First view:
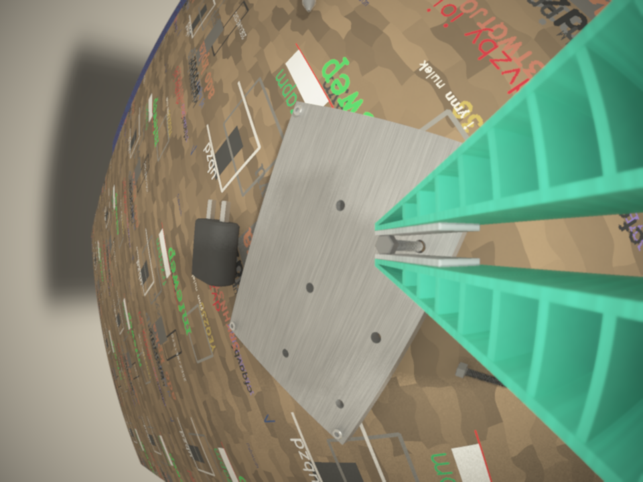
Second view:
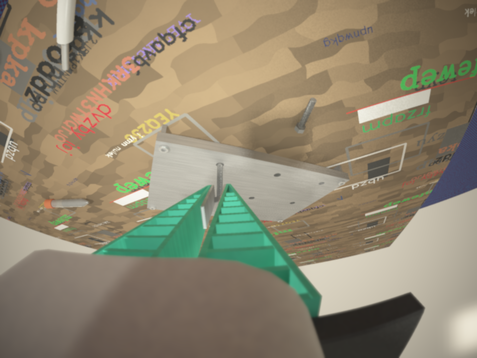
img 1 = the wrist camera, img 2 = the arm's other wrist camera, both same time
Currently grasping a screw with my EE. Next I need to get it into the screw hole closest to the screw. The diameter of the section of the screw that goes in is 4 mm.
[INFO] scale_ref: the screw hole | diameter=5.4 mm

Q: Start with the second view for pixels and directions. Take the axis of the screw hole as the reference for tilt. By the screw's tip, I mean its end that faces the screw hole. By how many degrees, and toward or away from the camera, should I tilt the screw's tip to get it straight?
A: 2 degrees, away from the camera.
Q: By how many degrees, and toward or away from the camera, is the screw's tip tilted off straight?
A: 2 degrees, toward the camera.
